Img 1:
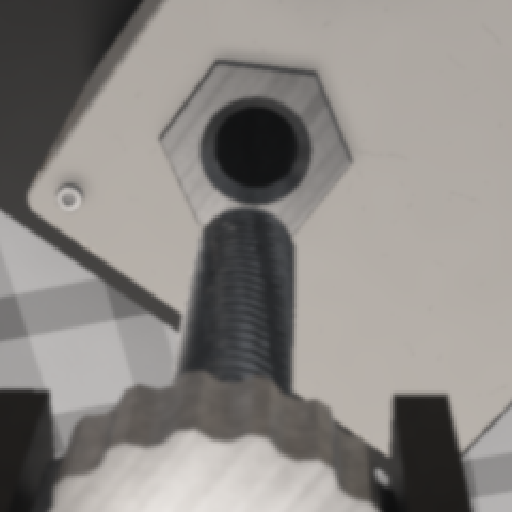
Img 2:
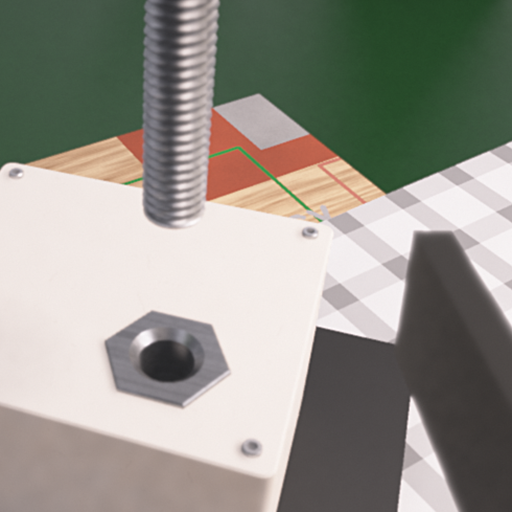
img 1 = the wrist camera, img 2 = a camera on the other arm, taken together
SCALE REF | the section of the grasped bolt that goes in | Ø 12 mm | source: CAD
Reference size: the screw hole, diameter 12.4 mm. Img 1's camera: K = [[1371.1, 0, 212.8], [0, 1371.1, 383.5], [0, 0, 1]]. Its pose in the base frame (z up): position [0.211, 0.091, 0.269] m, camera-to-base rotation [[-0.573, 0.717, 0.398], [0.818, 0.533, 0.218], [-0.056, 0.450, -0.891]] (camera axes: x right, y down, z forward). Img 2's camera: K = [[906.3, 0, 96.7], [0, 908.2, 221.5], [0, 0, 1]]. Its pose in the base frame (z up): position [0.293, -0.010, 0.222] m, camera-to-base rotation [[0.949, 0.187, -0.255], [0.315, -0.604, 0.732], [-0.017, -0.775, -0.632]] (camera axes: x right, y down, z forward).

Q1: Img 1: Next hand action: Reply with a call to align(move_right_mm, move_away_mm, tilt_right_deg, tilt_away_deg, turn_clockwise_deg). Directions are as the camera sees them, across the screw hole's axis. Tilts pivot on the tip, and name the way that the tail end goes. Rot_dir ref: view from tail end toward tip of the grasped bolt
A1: align(0.0, 0.0, 0, 0, 0)

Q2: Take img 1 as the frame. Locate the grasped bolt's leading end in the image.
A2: [246, 250]

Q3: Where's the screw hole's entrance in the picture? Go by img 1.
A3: [255, 151]

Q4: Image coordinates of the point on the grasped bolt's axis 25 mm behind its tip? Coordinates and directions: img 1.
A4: [237, 337]

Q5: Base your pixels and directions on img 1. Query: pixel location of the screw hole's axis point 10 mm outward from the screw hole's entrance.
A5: [253, 173]

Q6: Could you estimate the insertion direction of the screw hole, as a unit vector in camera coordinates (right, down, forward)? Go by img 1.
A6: [0.06, -0.45, 0.89]

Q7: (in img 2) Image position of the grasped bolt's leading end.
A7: [173, 211]

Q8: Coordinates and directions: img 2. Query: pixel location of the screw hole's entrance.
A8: [166, 354]

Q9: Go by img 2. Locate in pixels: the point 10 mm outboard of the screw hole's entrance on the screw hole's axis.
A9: [168, 321]

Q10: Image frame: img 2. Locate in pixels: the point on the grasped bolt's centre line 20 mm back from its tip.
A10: [176, 121]

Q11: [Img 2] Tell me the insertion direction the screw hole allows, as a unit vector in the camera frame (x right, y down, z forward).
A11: [0.02, 0.78, 0.63]

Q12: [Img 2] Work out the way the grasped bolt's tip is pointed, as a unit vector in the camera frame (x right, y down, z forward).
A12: [0.02, 0.77, 0.64]

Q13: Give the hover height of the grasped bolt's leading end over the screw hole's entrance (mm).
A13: 39.4

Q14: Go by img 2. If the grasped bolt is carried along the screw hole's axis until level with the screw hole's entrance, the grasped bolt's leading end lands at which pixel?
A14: [166, 354]

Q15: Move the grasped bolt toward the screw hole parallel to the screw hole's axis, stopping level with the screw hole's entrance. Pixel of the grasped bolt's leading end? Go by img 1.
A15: [255, 151]

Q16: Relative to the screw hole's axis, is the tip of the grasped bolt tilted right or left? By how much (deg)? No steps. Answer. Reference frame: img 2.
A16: 0 deg
